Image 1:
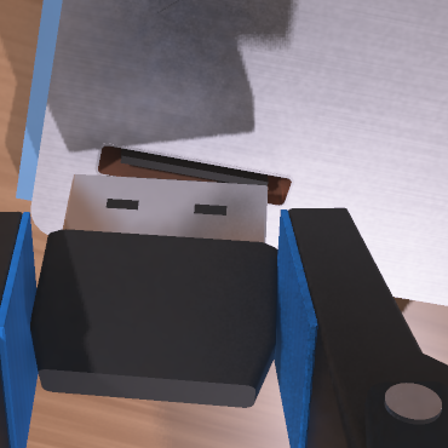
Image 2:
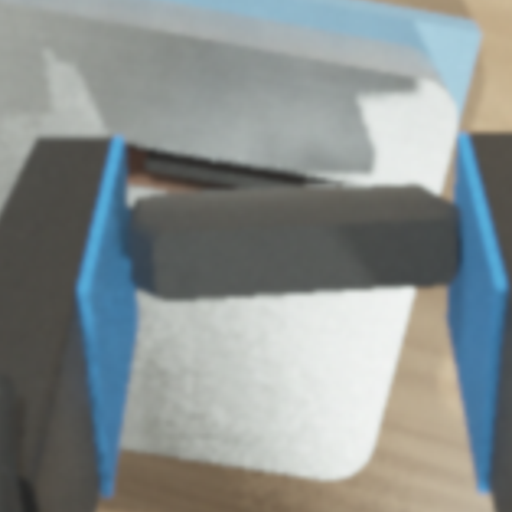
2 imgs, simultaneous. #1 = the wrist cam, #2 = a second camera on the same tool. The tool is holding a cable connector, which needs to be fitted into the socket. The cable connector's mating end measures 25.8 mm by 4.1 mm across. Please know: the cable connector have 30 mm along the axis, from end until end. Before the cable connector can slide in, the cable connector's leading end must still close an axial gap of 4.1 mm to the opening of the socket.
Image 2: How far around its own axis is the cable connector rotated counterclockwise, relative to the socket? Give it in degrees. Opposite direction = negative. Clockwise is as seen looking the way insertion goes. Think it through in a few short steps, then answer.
Across its leading end, its midline runs from (148, 212) to (393, 200)
Matched to the socket, that would run from (150, 186) to (391, 226)
So it's rolled about 12° counterclockwise
Final answer: 12

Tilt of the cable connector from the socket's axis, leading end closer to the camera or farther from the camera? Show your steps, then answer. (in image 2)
Leading end at (271, 206)
20 mm back along its center line: (293, 239)
If it were straight, that would be at (276, 298)
The difference has a component of 54.1 px closer to the camera
At about 10.05 px/mm, that's 54.1 / 10.05 = 5.4 mm
Its tail end leans asin(5.4 / 20) = 16° that way, so its leading end points farther from the camera
Final answer: Farther

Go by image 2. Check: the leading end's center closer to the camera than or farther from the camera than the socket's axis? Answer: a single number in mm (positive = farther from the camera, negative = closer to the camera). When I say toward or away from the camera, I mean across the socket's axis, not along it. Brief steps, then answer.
Image 2: leading end at (271, 206), socket at (239, 183)
Image 1: leading end at (169, 187), socket at (194, 175)
Let g be the gap along the axis, d the offset away from image 2's camera, and s the offset to the right in image 2
s ≈ 3.4 mm
In image 2 it looks 2.4 mm out along the axis: 0.39 g + 0.92 d - 0.03 s = 2.4
In image 1 it looks 1.5 mm out along the axis: 0.57 g - 0.82 d - 0.03 s = 1.5
Solving: g = 4.2 mm, d = 0.9 mm
Final answer: 0.9

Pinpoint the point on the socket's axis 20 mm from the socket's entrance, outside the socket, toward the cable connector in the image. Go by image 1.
(196, 271)

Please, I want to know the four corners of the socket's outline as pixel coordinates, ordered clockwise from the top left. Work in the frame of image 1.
(102, 144), (292, 179), (283, 206), (96, 172)

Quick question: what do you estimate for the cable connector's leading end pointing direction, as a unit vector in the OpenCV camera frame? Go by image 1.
[0.11, -0.80, 0.59]

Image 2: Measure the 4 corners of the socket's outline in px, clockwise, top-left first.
(120, 142), (364, 184), (355, 224), (114, 182)

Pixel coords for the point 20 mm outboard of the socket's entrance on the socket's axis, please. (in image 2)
(239, 269)

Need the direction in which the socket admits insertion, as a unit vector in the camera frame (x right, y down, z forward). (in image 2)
[-0.02, -0.36, 0.93]

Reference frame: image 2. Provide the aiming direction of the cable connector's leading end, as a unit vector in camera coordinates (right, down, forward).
[-0.10, -0.10, 0.99]

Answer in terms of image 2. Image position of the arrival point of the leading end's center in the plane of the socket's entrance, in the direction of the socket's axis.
(271, 191)

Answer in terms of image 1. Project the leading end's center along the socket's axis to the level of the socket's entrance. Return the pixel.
(170, 170)

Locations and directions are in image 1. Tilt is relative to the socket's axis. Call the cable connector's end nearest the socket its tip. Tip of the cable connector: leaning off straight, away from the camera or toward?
Toward

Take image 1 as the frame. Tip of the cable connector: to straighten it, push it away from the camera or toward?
Away

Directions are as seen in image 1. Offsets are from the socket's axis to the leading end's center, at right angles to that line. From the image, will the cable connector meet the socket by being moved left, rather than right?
No
